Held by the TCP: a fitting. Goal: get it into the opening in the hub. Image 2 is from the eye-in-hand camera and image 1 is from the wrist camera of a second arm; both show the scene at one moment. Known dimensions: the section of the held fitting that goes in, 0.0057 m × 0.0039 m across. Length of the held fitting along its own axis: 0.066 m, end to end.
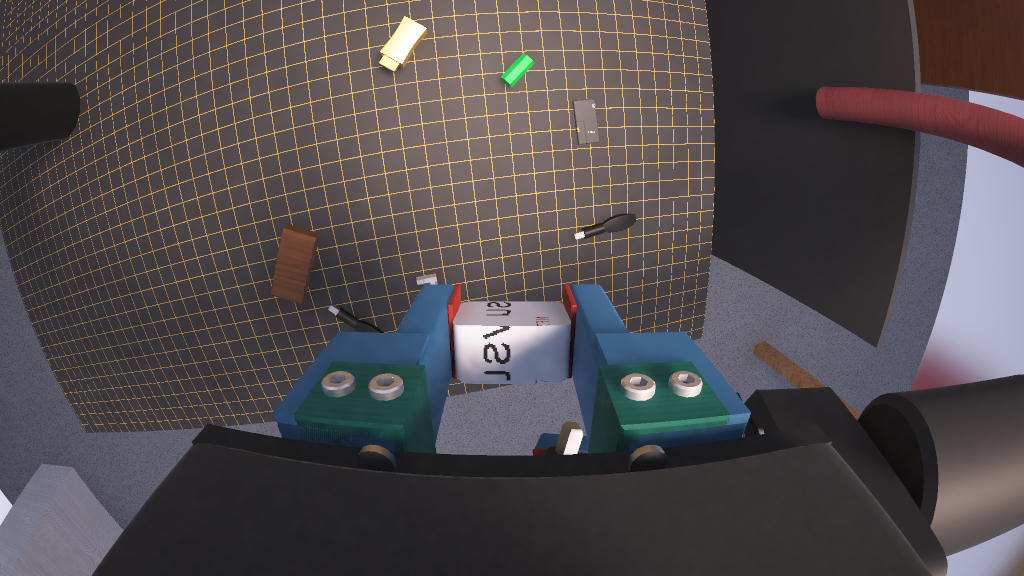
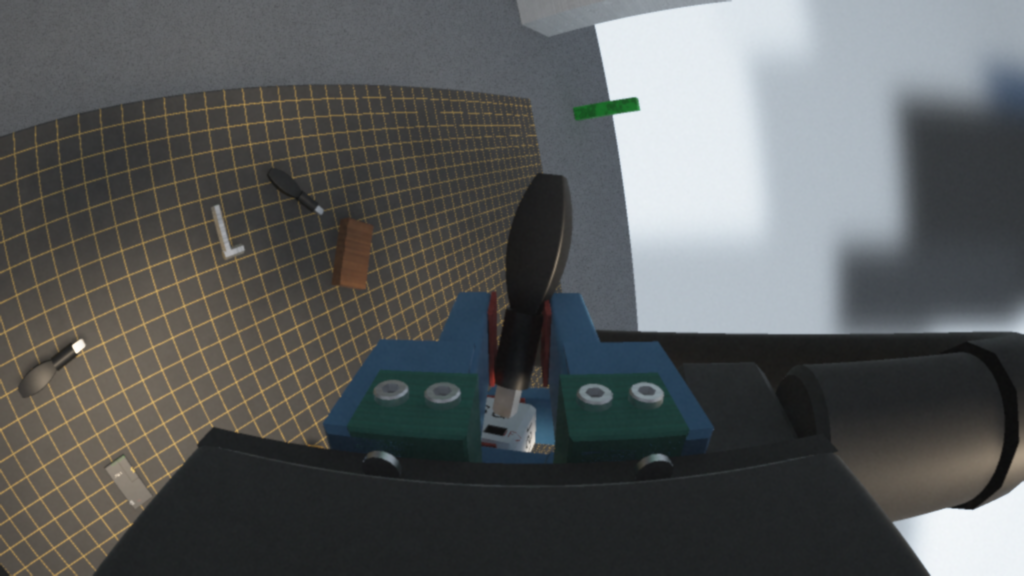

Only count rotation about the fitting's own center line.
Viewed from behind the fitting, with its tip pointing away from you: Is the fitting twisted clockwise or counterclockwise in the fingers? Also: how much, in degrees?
clockwise, 27.5°
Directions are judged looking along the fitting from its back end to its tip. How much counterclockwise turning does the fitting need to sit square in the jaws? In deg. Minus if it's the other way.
+27.5
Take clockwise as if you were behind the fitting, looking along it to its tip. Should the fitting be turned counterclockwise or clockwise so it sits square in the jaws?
counterclockwise
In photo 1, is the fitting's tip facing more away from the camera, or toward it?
toward
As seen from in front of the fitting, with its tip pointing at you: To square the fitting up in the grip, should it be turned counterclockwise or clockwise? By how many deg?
clockwise, 27.5°
